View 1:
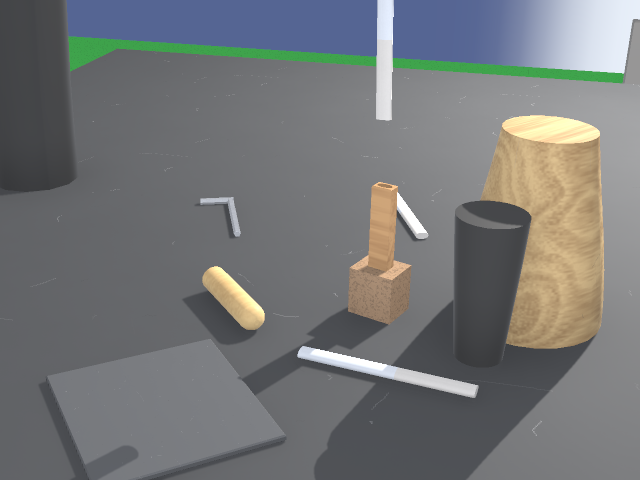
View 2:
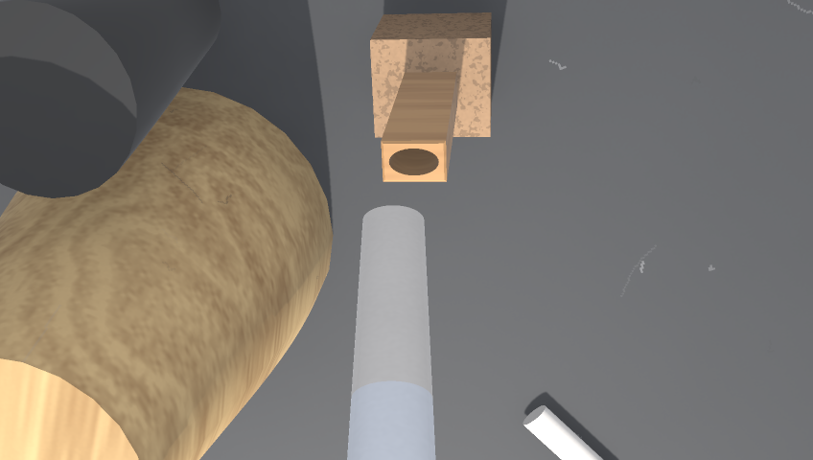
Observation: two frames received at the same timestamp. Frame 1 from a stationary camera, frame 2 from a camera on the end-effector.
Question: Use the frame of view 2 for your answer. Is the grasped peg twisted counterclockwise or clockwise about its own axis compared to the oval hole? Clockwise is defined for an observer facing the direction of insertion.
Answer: clockwise

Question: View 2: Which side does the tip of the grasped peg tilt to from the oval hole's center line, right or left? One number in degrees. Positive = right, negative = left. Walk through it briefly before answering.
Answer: Tip at (393, 220)
30 mm back along its center line: (392, 354)
If it were straight, that would be at (365, 332)
The difference has a component of 31.5 px right
At about 9.34 px/mm, that's 31.5 / 9.34 = 3.4 mm
Its back end leans asin(3.4 / 30) = 7° that way, so its tip points left
Final answer: -7

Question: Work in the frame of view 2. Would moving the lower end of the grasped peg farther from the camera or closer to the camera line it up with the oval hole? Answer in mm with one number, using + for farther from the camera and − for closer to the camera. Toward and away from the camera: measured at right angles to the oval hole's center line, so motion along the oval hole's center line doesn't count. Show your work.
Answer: View 2: tip at (393, 220), oval hole at (413, 162)
View 1: tip at (383, 119), oval hole at (384, 185)
Let g be the gap along the axis, d the offset away from view 2's camera, and s the offset to the right in view 2
s ≈ -0.9 mm
In view 2 it looks 8.3 mm out along the axis: 0.35 g + 0.94 d + 0.01 s = 8.3
In view 1 it looks 31.8 mm out along the axis: 0.94 g + 0.25 d + 0.24 s = 31.8
Solving: g = 35.2 mm, d = -4.3 mm
Final answer: 4.3

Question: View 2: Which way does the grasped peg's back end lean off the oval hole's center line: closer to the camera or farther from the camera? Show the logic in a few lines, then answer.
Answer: If it were straight, the grasped peg would be seen about 24° from end-on
It's seen about 29° from end-on
Its back end leans 29 - 24 = 5° farther from the camera, so its tip points closer to the camera
Final answer: farther

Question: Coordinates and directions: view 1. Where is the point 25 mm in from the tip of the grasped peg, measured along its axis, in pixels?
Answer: (384, 66)

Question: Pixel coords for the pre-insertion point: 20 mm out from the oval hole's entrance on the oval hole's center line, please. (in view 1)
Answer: (387, 147)

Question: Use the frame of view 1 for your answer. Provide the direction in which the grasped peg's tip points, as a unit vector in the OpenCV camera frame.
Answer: [0.00, 0.96, 0.28]

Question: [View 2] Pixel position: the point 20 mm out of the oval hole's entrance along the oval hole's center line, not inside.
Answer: (403, 207)

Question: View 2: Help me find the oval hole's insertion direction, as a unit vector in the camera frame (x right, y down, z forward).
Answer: [0.09, -0.40, 0.91]

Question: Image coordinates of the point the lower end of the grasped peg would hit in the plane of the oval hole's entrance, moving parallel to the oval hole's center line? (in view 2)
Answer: (414, 136)

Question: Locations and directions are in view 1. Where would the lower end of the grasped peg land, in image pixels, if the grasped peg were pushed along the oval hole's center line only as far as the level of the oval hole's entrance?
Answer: (380, 188)

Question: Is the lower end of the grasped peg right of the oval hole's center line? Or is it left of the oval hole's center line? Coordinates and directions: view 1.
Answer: left

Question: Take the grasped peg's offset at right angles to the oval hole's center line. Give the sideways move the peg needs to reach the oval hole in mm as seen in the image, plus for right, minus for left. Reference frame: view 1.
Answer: +2.4 mm
